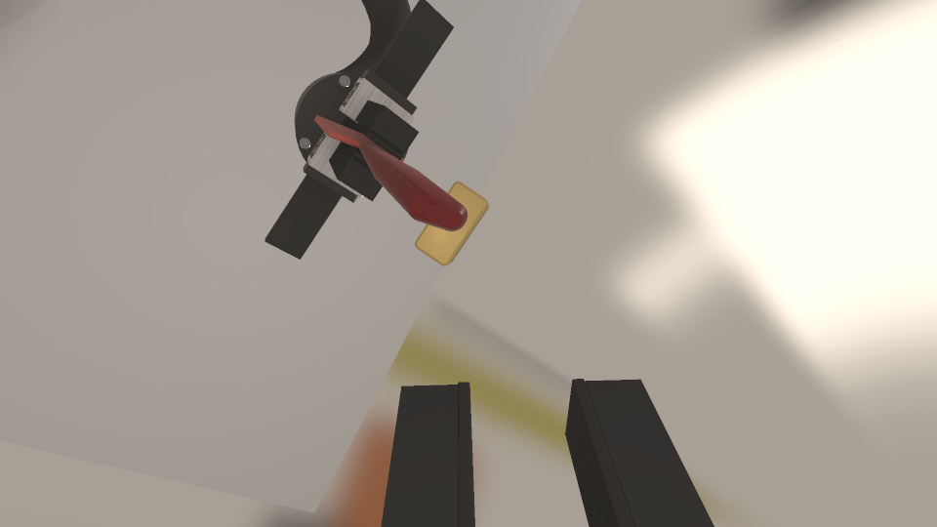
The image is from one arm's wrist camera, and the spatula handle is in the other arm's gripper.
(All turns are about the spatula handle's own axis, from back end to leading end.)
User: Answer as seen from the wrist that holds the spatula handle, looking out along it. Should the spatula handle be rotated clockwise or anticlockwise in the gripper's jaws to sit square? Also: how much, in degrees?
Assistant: 13° anticlockwise

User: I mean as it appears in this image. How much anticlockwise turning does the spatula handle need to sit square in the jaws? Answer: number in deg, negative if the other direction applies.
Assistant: -13

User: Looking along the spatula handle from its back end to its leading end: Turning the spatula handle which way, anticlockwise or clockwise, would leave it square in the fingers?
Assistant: anticlockwise

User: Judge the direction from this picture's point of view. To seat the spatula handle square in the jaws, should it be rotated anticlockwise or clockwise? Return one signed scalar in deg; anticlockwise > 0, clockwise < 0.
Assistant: -13
